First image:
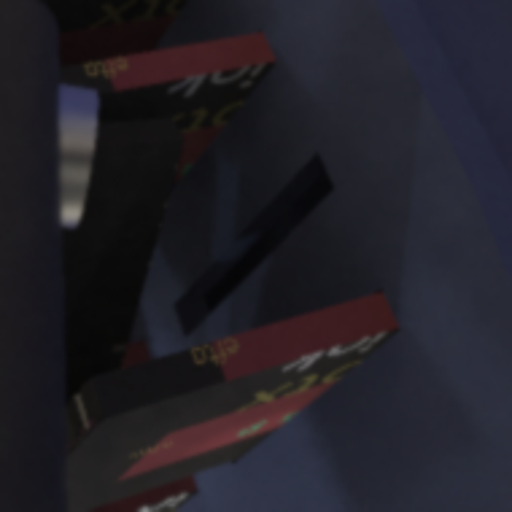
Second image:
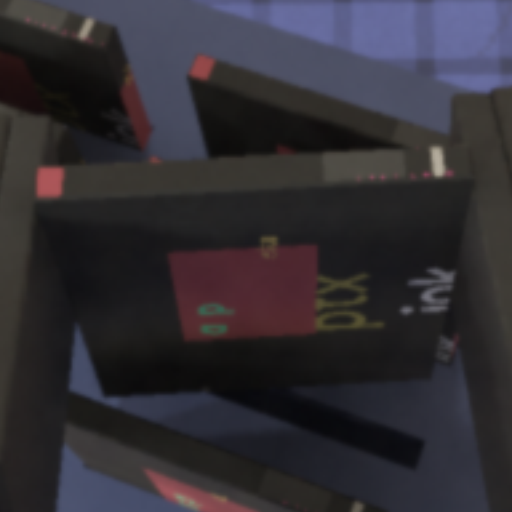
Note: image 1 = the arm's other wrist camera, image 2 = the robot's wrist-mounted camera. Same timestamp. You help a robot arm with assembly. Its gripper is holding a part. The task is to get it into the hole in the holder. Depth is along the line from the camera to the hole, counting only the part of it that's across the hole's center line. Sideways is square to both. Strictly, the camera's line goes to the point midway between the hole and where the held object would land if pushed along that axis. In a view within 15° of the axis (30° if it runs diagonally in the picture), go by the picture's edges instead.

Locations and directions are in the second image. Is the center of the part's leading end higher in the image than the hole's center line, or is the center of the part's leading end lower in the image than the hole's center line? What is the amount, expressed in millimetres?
0.0 mm
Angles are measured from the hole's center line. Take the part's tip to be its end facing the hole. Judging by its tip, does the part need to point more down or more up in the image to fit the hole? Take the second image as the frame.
up
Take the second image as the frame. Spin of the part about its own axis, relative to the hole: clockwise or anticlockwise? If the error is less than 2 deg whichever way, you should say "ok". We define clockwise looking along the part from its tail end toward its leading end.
Anticlockwise
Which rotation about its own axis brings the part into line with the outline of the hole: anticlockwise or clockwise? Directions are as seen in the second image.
Clockwise
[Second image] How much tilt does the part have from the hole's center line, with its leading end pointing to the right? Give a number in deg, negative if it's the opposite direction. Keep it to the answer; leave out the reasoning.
-2
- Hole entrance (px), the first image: [246, 252]
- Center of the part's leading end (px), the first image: [138, 280]
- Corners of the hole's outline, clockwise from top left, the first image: [317, 150], [335, 188], [185, 338], [173, 304]
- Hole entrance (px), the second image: [274, 401]
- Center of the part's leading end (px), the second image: [267, 375]
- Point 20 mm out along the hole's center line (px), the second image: [256, 333]
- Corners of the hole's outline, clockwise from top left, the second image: [139, 335], [425, 440], [415, 471], [127, 363]
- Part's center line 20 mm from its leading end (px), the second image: [260, 262]
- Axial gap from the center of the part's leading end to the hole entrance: 8.3 mm
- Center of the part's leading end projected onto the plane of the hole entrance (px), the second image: [274, 401]
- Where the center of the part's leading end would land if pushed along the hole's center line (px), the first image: [246, 252]
